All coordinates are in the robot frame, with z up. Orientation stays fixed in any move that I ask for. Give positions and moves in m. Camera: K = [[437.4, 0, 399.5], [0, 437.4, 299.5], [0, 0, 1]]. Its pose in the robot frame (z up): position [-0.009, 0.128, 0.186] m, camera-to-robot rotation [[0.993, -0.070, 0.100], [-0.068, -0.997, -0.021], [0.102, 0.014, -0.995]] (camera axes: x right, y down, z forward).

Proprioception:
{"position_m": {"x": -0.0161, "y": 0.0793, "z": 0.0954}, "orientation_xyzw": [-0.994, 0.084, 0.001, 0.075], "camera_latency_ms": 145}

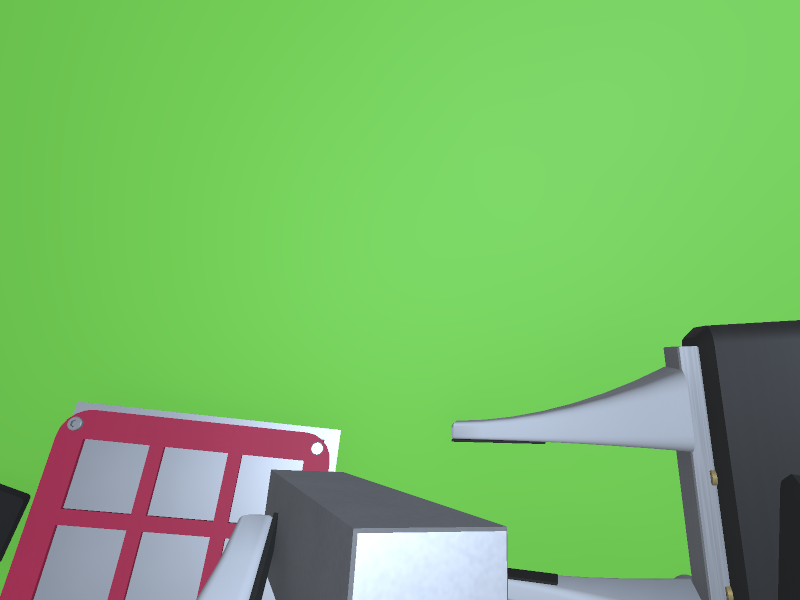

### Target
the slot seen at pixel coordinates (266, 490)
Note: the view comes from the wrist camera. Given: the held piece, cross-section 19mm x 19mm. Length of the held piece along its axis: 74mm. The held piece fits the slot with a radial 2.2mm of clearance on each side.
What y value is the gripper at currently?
0.0793
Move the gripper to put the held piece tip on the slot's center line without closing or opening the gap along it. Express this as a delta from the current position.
{"x": -0.0169, "y": 0.0020, "z": 0.0005}
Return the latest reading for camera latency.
145 ms
